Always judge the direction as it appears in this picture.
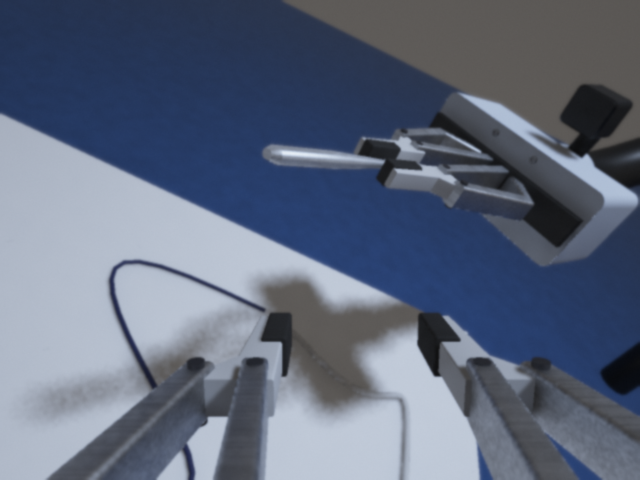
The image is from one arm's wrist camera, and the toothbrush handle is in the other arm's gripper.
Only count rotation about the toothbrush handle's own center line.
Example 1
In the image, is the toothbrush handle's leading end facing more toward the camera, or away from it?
toward
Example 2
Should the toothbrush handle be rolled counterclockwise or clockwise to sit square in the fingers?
clockwise
